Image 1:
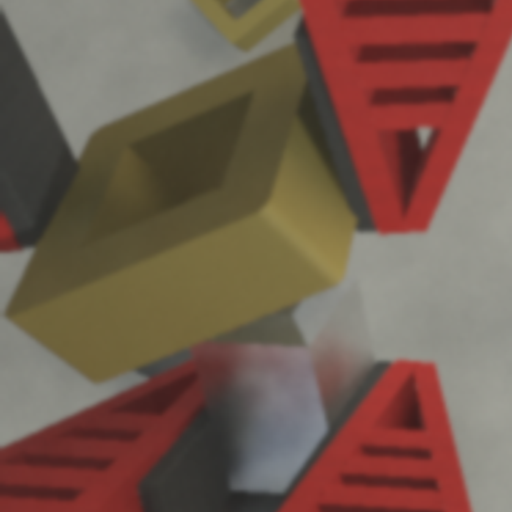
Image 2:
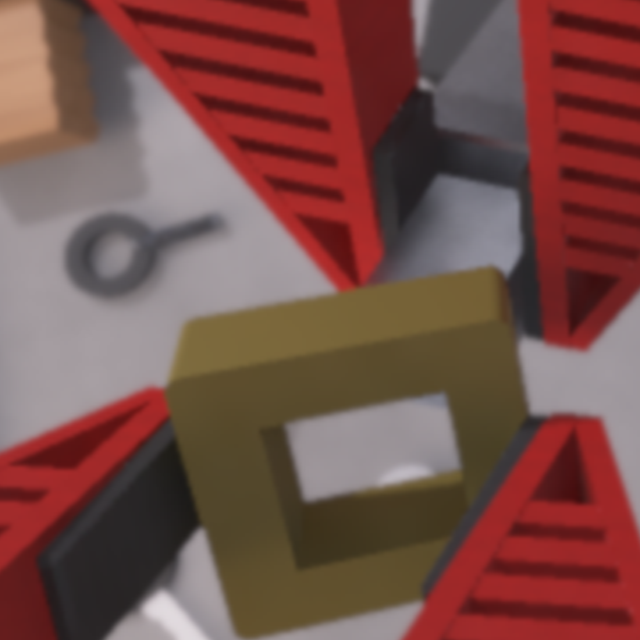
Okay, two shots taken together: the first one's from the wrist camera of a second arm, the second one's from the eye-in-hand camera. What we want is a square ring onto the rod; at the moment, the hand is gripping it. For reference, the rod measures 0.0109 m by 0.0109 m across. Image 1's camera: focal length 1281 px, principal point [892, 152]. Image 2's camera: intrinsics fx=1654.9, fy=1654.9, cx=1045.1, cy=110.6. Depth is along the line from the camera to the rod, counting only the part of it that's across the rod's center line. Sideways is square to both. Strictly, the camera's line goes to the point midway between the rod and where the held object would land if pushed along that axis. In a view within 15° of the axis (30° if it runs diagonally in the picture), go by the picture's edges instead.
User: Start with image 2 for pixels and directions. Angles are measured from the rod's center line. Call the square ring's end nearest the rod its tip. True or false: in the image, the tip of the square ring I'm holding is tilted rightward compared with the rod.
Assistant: False
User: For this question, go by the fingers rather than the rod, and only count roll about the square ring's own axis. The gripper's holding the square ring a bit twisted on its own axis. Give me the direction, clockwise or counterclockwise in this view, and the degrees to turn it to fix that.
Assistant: Clockwise, 4°
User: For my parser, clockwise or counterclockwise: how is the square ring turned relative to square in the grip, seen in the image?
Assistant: counterclockwise
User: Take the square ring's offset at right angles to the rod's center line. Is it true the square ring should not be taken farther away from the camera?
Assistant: No
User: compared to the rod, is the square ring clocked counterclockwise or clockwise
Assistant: counterclockwise
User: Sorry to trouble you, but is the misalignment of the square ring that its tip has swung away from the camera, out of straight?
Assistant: Yes
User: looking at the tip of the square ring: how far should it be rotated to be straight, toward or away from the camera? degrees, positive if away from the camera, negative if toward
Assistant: -23°
